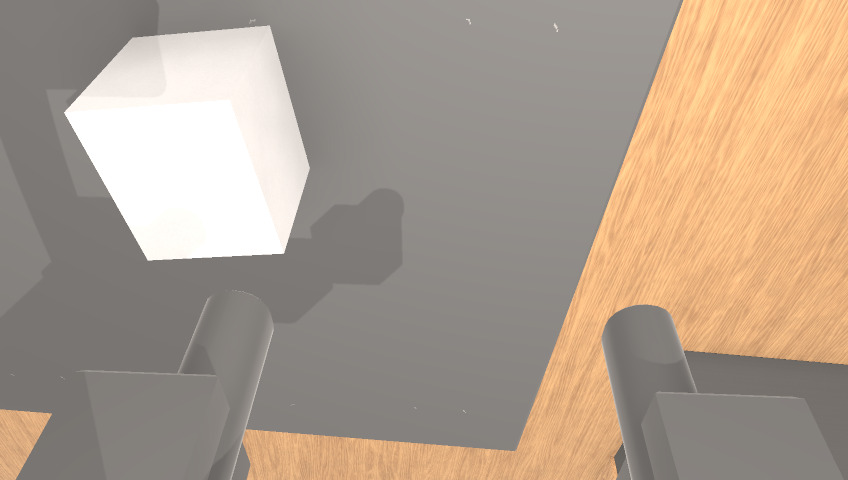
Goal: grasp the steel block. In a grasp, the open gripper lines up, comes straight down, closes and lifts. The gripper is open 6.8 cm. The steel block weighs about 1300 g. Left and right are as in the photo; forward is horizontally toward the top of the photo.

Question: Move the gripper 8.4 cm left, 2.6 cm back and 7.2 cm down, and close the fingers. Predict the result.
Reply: The fingers miss it, and close on air.

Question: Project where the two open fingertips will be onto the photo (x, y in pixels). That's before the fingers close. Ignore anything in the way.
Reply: (79, 192) and (286, 198)

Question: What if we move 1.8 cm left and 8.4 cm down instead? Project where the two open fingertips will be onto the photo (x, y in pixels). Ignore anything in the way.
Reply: (275, 107) and (496, 112)

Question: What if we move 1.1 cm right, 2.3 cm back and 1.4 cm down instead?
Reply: (345, 333) and (620, 343)

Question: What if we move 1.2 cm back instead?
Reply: (280, 352) and (590, 364)

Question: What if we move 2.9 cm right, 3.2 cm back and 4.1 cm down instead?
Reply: (421, 284) and (657, 292)

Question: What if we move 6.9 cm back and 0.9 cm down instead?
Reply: (318, 447) and (550, 456)

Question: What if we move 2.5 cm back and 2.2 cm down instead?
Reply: (307, 313) and (568, 322)

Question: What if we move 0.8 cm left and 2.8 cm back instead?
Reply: (258, 393) and (544, 404)

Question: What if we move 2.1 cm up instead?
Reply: (247, 403) and (623, 418)
